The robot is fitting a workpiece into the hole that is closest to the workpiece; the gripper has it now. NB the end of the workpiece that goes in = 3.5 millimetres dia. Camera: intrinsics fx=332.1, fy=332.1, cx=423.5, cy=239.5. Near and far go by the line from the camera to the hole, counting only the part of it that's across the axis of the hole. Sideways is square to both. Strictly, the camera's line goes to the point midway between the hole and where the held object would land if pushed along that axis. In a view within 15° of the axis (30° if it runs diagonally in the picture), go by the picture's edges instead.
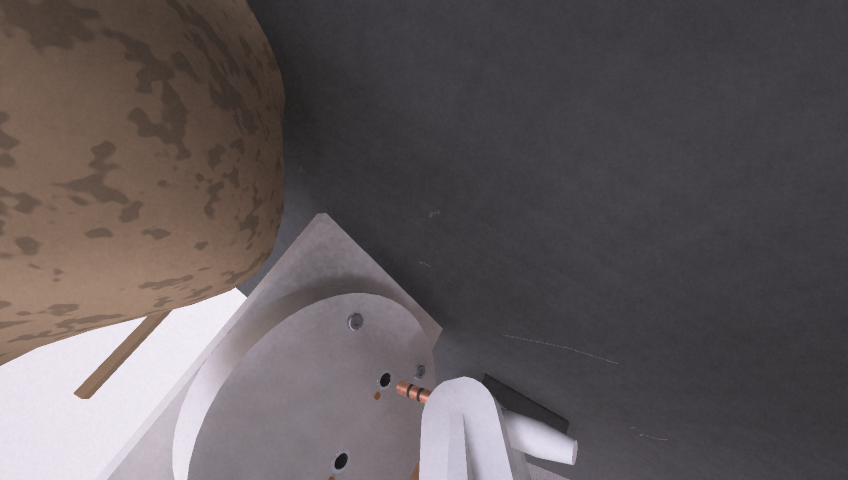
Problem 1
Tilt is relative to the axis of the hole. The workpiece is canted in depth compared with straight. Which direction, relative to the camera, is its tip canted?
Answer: Toward the camera
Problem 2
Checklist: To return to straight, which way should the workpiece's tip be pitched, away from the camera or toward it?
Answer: The tip should be pitched 7° away from the camera.
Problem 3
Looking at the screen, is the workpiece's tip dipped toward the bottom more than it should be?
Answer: Yes
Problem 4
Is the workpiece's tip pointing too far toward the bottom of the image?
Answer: Yes
